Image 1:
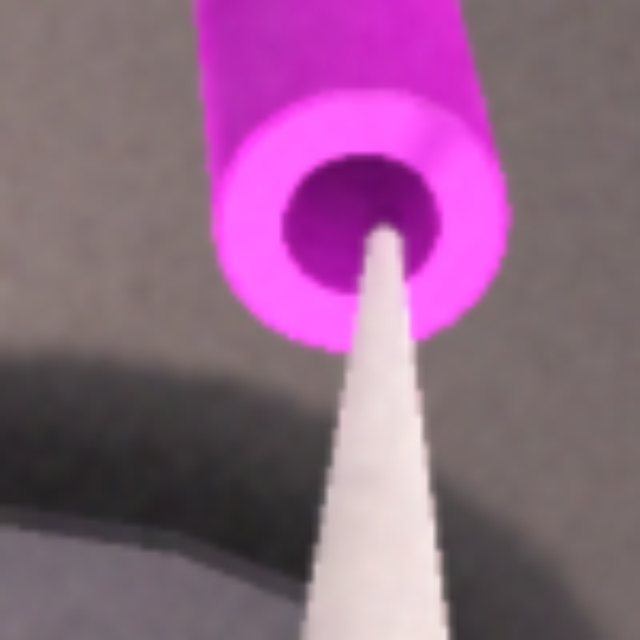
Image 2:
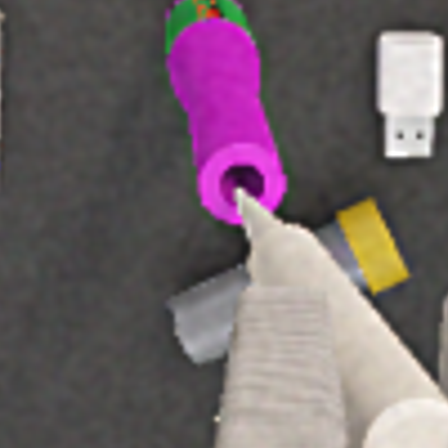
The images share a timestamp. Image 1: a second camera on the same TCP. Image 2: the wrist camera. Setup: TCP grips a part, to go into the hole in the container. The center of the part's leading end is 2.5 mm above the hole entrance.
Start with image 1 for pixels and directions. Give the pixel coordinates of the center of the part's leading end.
x=384, y=240
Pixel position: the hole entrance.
x=361, y=224
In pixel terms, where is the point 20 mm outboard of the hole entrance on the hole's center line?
x=391, y=402
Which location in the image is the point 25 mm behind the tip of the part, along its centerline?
x=377, y=544
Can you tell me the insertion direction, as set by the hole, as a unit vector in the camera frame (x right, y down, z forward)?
[0.09, -0.40, 0.91]
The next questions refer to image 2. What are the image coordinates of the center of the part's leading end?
x=237, y=192
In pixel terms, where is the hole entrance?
x=242, y=185
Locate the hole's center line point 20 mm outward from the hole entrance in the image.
x=253, y=234
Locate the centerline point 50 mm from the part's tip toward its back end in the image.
x=299, y=282
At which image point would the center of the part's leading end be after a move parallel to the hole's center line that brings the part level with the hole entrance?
x=236, y=186
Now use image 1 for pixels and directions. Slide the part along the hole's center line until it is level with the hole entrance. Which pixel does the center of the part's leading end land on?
x=380, y=220
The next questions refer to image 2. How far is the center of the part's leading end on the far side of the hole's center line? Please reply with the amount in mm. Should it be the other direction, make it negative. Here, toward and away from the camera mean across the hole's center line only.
0
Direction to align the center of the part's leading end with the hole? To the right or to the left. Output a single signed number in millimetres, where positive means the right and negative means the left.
+1
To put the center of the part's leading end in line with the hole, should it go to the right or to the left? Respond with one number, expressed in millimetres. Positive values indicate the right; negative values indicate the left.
+1
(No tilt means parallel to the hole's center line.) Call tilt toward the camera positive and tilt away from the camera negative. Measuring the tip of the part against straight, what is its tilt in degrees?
-8°
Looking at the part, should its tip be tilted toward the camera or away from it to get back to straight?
toward
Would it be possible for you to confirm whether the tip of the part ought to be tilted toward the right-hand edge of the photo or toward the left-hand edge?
It ought to be tilted toward the right-hand edge.
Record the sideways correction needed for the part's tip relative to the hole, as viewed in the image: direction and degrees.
Right, 6°
